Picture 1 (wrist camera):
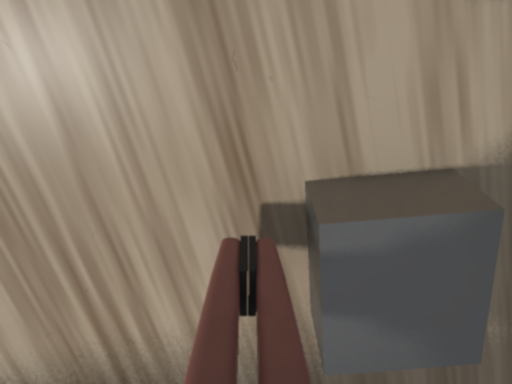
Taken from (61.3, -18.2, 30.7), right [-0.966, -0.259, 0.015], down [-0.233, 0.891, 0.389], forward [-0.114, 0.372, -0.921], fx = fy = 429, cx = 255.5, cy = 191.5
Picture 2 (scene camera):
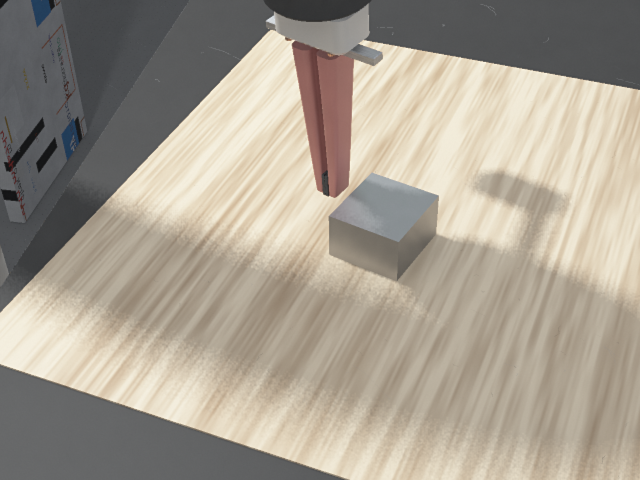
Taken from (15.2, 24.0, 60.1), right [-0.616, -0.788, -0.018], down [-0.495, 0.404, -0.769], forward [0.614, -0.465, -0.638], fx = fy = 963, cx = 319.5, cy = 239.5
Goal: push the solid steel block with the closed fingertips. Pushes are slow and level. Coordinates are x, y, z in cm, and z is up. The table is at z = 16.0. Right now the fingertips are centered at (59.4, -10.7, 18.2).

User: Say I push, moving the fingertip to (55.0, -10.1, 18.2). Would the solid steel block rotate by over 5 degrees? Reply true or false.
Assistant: true

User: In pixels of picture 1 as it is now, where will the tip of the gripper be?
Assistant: (362, 299)

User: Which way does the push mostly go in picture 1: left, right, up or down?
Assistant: right

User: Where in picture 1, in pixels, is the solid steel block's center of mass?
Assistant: (389, 269)
